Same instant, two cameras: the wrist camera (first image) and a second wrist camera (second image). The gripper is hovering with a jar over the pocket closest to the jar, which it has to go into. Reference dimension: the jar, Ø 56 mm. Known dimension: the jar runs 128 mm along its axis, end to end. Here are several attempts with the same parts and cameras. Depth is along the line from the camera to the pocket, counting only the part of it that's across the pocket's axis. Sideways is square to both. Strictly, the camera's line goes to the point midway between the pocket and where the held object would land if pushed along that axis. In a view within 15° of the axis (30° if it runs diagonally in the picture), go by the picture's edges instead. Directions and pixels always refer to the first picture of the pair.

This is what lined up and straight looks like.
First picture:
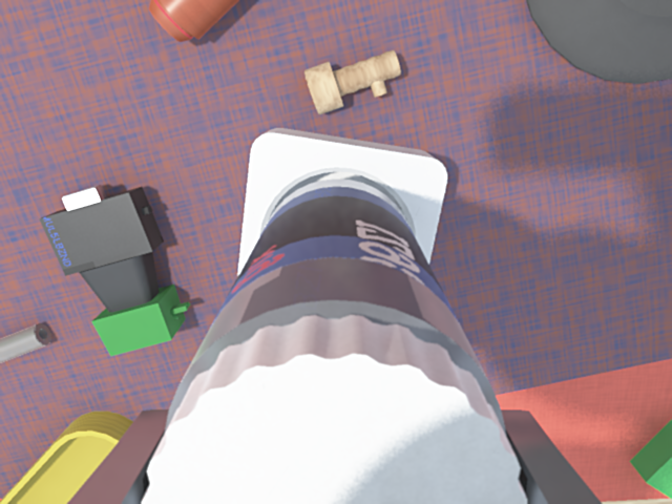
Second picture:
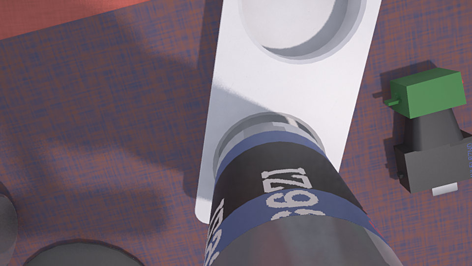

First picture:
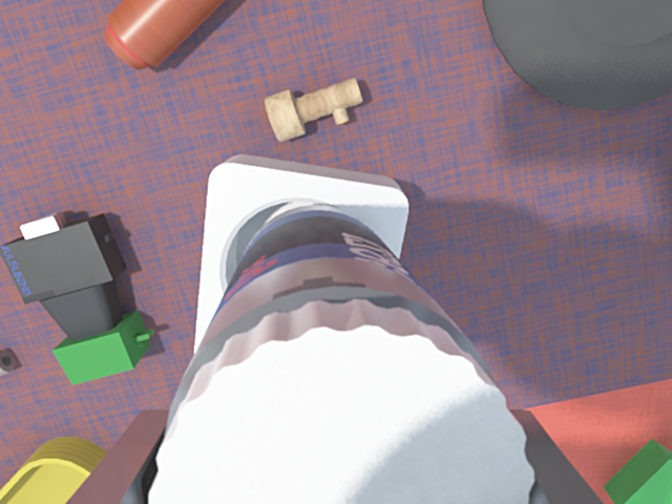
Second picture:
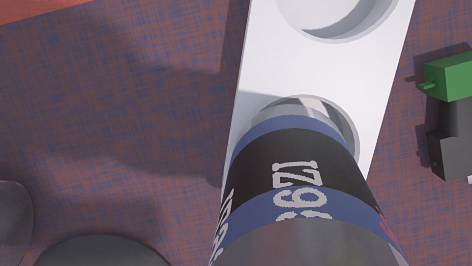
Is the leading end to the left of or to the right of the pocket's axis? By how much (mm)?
right, 6 mm

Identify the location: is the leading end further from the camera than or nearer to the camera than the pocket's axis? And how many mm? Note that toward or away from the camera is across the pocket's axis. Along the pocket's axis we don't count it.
nearer, 1 mm

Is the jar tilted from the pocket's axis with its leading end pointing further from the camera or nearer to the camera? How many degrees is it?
further, 6°

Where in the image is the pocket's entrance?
(299, 275)

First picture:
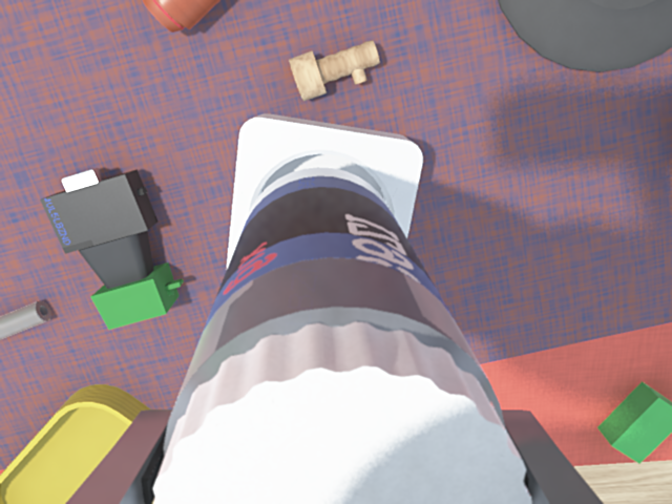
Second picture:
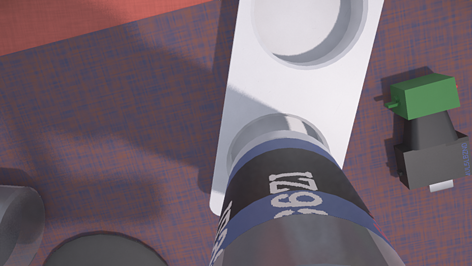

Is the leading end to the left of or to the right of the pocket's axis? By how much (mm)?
0 mm

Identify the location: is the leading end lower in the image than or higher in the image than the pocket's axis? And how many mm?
0 mm

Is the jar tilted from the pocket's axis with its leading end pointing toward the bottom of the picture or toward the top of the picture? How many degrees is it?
up, 2°

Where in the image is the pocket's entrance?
(321, 223)

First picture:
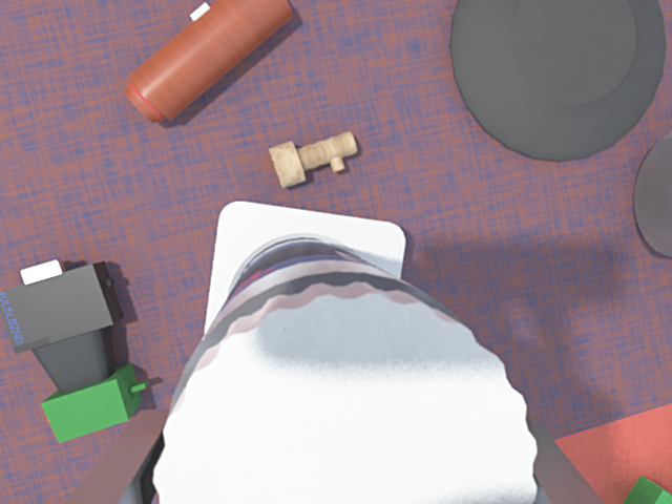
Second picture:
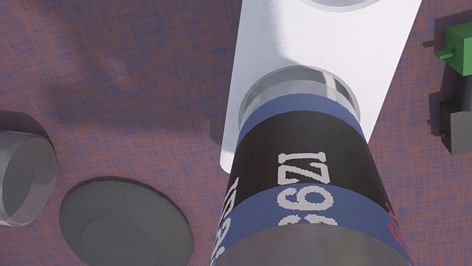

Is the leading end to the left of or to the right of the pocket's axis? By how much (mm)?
0 mm

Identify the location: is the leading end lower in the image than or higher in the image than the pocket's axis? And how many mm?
0 mm

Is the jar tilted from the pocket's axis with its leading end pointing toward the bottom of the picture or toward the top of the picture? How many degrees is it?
0°

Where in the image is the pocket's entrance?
(304, 309)

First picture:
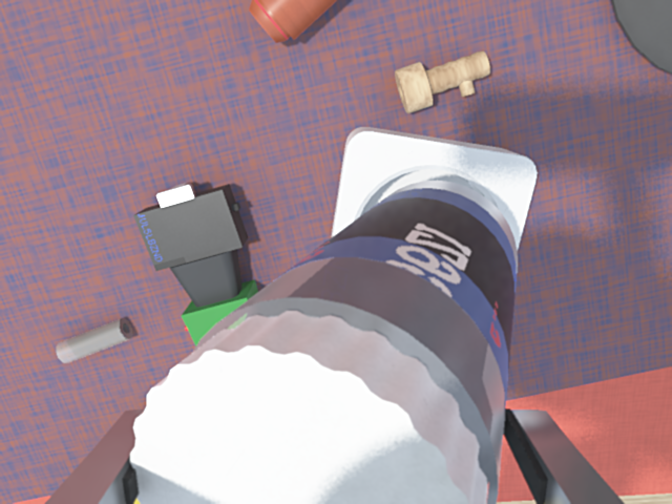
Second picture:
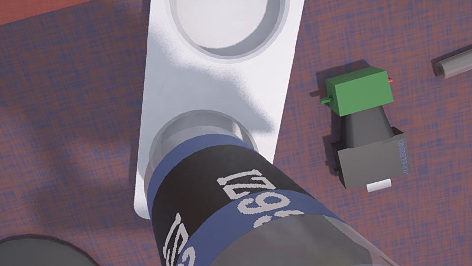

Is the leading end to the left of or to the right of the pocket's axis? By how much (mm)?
0 mm

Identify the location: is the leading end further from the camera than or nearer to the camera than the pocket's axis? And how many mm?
0 mm

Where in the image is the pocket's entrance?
(426, 241)

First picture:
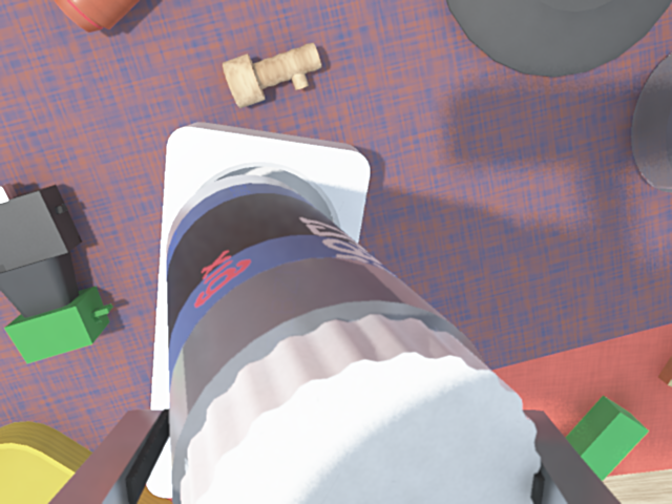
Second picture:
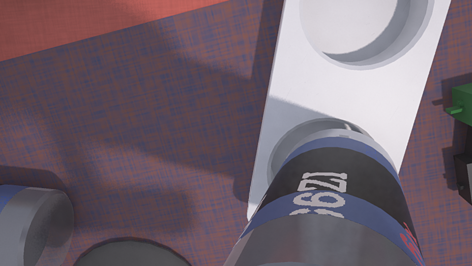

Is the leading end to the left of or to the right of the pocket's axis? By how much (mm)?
left, 5 mm

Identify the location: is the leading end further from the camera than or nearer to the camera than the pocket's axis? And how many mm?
further, 1 mm

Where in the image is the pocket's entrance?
(262, 242)
